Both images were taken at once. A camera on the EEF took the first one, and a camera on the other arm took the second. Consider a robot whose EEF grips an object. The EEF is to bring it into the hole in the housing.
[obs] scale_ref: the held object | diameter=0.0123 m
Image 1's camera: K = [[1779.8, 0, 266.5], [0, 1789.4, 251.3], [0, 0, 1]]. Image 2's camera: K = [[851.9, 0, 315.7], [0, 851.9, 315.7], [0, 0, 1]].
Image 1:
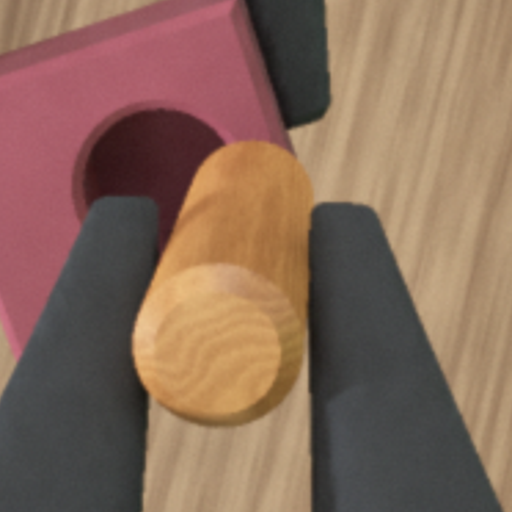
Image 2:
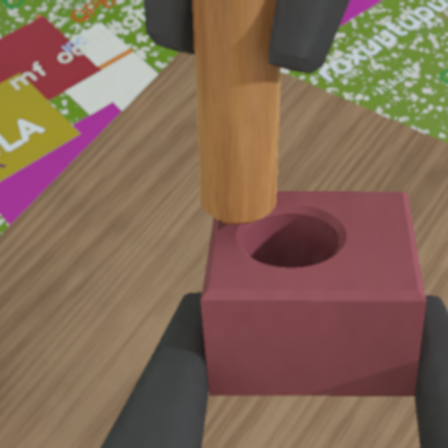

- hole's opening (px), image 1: (160, 188)
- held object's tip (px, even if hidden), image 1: (253, 198)
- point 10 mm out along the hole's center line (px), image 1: (156, 211)
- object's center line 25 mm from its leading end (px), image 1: (238, 259)
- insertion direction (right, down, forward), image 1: [-0.02, -0.26, 0.97]
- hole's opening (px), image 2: (291, 234)
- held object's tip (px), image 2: (238, 208)
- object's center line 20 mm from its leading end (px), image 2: (238, 97)
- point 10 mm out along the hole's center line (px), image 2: (290, 181)
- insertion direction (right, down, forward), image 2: [-0.01, 0.77, 0.64]
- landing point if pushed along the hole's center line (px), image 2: (238, 222)
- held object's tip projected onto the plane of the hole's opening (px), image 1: (252, 192)
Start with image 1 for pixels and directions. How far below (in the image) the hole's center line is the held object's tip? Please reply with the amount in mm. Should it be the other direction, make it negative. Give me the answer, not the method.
0
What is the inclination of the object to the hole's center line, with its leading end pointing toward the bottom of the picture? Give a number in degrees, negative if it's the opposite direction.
1
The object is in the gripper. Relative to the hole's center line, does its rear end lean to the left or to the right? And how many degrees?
3 degrees left
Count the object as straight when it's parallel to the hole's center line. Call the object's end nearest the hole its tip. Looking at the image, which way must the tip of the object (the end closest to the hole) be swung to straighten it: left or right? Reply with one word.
left
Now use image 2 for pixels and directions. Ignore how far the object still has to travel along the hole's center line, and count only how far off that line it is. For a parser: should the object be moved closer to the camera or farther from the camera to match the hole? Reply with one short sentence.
It should be moved closer to the camera.
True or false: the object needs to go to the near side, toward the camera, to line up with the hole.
True
